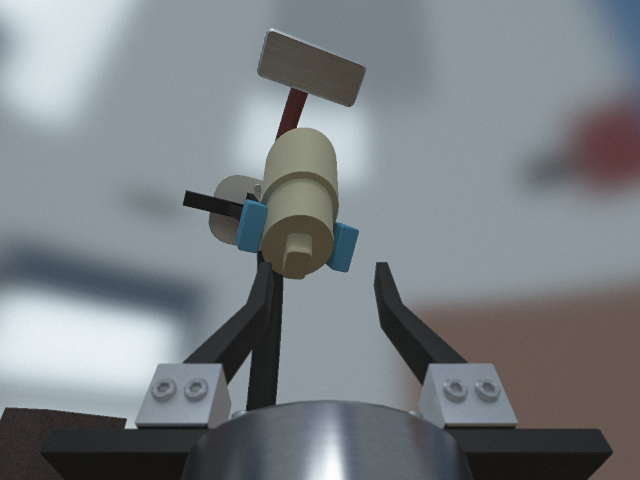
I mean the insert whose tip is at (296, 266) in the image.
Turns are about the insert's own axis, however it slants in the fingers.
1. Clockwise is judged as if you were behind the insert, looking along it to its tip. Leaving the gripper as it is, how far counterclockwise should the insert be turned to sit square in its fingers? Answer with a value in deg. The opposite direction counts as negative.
10
